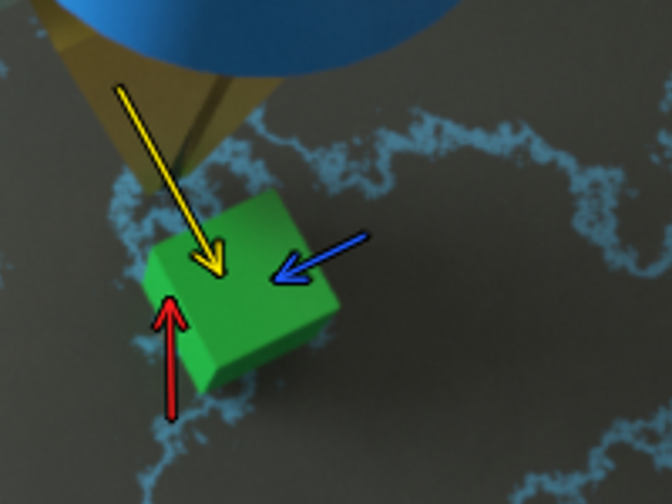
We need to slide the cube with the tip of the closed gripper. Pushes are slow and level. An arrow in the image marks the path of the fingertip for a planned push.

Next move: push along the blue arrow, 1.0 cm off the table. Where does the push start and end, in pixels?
From (364, 235) to (277, 279)

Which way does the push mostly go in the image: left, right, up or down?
left

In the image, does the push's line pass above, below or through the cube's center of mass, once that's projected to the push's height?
Through it

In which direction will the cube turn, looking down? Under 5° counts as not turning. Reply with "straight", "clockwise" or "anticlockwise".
straight
